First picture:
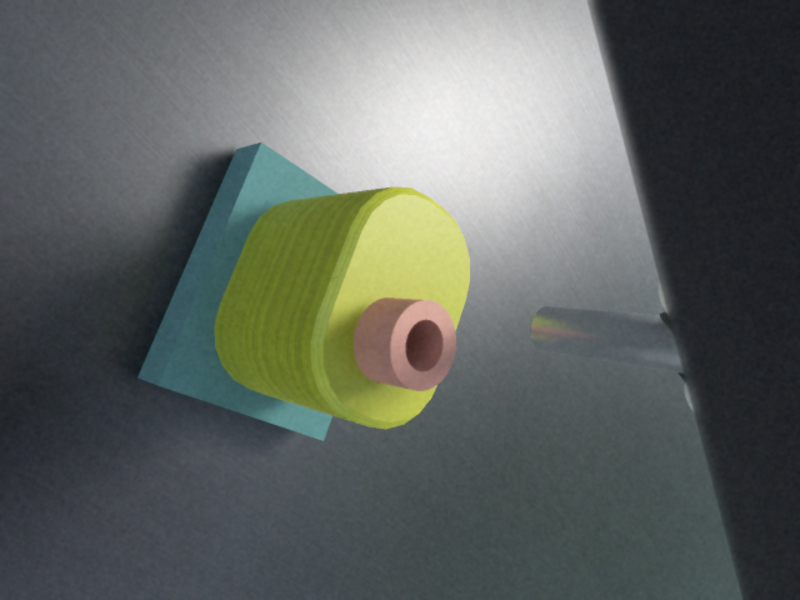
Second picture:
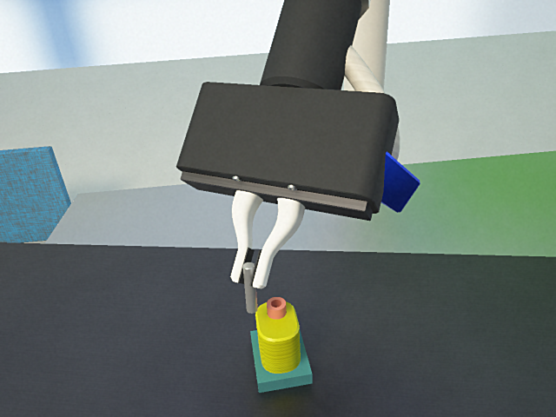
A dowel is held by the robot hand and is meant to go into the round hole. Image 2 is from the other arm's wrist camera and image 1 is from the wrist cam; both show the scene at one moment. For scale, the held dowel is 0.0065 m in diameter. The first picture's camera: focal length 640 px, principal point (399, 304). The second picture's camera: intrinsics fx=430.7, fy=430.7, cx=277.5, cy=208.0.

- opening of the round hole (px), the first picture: (424, 345)
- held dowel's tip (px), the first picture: (544, 328)
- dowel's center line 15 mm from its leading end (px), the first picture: (642, 340)
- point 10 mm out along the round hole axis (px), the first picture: (483, 354)
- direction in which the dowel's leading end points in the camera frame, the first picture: [-0.63, -0.07, 0.77]
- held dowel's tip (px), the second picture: (252, 310)
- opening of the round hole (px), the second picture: (276, 303)
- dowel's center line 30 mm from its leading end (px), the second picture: (248, 268)
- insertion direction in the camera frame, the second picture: [0.06, 0.86, 0.50]
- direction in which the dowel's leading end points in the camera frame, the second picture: [0.03, 0.88, 0.47]
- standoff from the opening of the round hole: 6 mm
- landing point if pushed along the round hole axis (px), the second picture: (253, 317)
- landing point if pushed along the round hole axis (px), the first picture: (510, 325)
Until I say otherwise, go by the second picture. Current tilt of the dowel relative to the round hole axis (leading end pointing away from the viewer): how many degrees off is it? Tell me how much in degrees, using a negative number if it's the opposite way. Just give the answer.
-2
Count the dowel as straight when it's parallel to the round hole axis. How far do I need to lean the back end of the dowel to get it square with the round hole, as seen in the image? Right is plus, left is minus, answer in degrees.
-2°
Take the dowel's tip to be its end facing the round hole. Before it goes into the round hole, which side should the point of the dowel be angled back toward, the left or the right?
It should be angled back toward the right.
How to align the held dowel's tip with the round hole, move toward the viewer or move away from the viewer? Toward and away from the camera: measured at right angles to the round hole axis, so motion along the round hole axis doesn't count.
away
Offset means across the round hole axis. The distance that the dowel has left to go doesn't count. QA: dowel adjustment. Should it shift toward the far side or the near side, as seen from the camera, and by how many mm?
Far side, 10 mm
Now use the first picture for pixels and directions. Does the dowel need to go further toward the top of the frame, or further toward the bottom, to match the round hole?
Further toward the bottom
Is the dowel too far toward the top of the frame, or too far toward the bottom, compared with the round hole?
Too far toward the top
